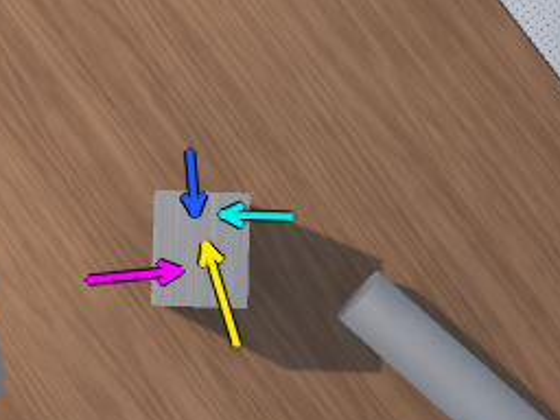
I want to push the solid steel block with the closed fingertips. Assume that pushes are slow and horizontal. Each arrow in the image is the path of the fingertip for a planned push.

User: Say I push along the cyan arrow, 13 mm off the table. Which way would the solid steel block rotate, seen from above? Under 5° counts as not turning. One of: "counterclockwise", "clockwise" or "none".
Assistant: counterclockwise

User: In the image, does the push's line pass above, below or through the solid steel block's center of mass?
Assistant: Above it

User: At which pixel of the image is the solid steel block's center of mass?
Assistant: (197, 249)

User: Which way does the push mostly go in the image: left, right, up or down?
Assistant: left

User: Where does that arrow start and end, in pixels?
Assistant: From (291, 216) to (222, 214)
